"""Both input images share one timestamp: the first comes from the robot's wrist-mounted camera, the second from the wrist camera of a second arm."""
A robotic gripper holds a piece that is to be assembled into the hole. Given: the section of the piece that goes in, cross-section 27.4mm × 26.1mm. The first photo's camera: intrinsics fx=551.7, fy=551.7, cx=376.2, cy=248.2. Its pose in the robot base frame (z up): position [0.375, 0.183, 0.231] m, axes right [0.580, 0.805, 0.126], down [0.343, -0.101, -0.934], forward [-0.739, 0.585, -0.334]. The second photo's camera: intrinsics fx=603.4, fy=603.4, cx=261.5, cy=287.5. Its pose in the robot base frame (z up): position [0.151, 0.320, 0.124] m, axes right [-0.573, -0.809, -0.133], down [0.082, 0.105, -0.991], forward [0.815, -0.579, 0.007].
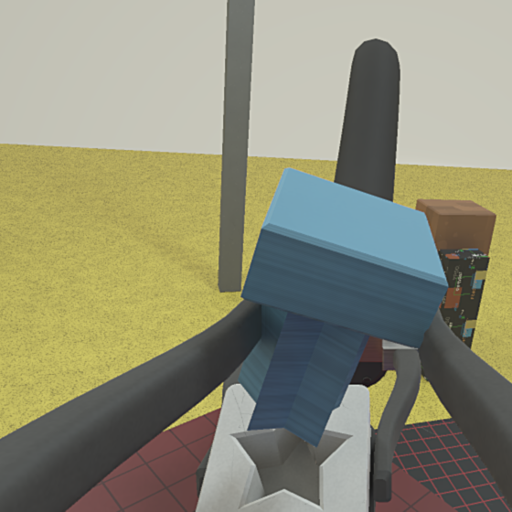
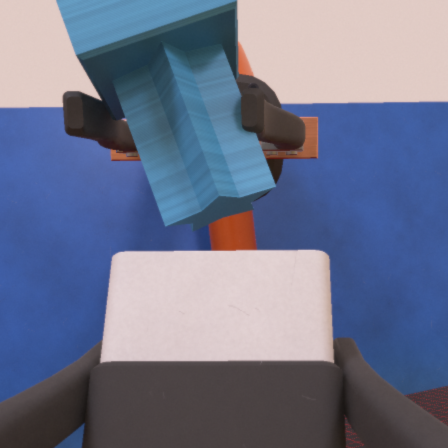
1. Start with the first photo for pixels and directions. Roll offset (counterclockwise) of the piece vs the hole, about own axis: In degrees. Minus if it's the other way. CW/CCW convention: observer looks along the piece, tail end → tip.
0.0

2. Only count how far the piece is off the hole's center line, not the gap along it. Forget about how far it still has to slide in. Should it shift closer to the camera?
Yes

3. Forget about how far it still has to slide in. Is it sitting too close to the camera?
No

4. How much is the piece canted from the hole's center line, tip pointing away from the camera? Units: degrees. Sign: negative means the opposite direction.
-10.9

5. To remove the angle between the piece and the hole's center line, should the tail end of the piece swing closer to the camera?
yes

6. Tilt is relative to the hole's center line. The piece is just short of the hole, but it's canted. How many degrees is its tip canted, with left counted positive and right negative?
+25.2°
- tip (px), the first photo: (287, 405)
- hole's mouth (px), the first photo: (288, 454)
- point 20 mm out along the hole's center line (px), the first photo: (279, 415)
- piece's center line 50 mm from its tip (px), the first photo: (352, 233)
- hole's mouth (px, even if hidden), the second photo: (227, 294)
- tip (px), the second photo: (221, 210)
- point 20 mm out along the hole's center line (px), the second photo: (230, 218)
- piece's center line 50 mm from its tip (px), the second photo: (151, 23)
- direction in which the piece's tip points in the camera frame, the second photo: [0.35, 0.93, -0.08]
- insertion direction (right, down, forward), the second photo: [0.00, 0.92, -0.39]
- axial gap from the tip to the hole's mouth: 20.8 mm
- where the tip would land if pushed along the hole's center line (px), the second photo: (219, 290)
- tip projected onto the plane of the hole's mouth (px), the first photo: (296, 446)

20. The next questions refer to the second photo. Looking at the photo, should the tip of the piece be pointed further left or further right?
It should be pointed further left.

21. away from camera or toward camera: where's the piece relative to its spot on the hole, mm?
toward camera, 2.2 mm

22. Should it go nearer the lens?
No
